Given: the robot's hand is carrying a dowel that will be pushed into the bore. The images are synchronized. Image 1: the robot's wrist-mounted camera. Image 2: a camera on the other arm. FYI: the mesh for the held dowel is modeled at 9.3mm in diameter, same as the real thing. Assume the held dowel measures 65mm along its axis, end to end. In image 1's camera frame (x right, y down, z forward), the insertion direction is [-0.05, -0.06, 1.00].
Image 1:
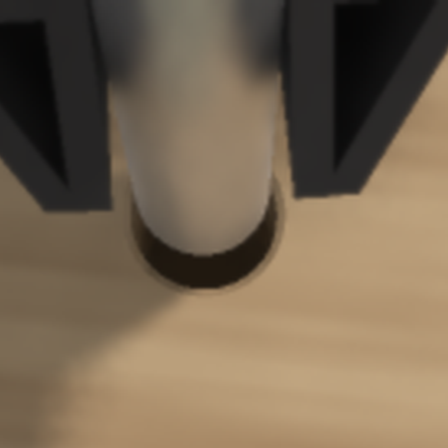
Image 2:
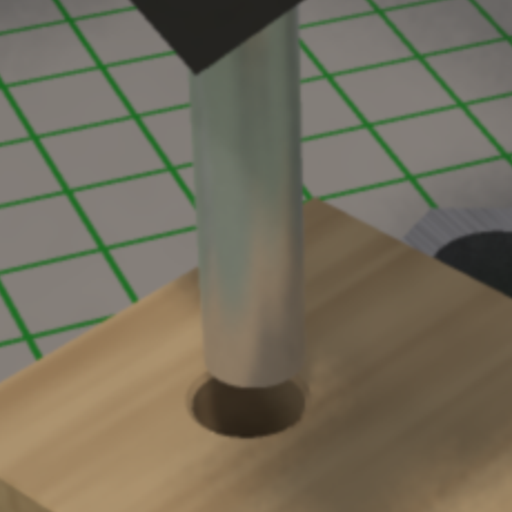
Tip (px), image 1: (201, 187)
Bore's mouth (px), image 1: (203, 214)
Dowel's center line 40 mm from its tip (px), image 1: (190, 33)
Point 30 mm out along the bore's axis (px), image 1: (196, 118)
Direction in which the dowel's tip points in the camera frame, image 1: [-0.05, -0.06, 1.00]
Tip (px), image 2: (254, 356)
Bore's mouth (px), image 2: (248, 398)
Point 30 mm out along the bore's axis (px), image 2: (237, 120)
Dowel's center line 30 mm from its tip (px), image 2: (244, 68)
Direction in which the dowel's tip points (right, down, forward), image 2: [-0.05, 0.77, 0.63]
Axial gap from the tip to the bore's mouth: 5.3 mm
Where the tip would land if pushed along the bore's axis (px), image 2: (256, 402)
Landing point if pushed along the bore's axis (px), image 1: (203, 201)
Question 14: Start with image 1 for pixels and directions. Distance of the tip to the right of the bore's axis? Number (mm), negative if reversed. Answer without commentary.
-0.1
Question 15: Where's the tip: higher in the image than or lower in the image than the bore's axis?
Higher
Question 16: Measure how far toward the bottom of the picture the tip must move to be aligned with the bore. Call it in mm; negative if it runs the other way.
0.9
